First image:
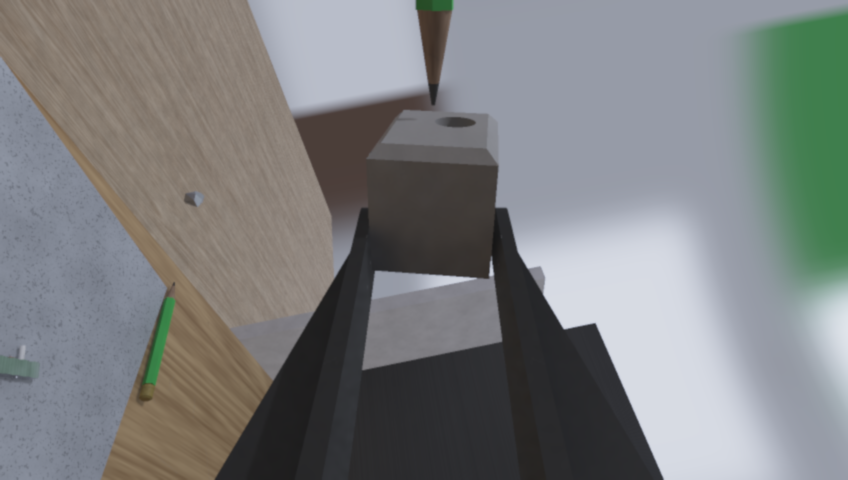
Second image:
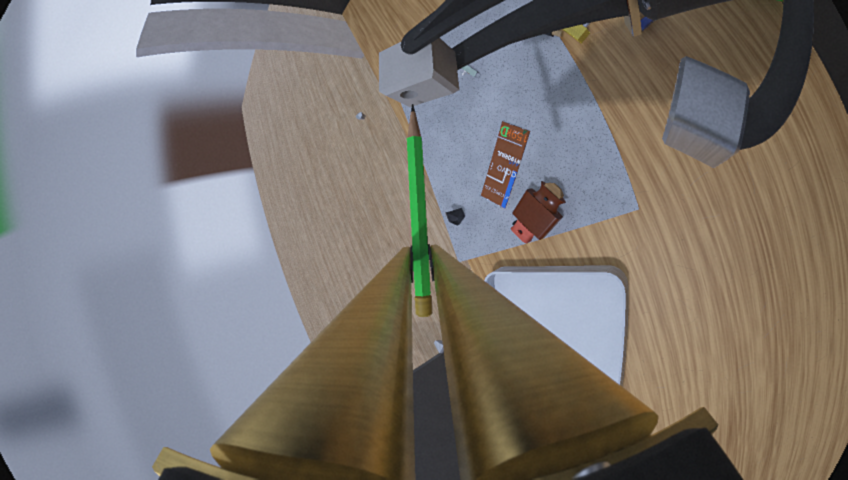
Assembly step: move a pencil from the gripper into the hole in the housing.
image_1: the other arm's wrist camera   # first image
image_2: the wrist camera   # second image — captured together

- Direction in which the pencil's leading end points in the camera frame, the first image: [-0.02, 0.88, 0.47]
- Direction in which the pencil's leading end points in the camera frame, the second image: [-0.06, -1.00, -0.01]
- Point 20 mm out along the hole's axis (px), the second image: (410,134)
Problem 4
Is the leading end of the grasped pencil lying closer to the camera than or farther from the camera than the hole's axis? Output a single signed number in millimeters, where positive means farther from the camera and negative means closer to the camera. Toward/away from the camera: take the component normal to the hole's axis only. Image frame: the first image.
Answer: 1.9
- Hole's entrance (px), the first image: (455,121)
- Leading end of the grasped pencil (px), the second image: (412,104)
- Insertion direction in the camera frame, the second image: [-0.05, -1.00, -0.01]
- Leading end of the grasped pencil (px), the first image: (433,105)
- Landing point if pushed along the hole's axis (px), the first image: (433,119)
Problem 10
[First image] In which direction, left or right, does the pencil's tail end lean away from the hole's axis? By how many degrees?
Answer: 0 degrees
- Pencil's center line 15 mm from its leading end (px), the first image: (434,25)
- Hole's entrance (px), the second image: (408,94)
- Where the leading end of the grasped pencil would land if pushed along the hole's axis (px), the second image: (412,99)
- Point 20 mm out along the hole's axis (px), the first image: (459,14)
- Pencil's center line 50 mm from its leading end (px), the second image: (418,207)
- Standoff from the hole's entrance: 2.9 mm
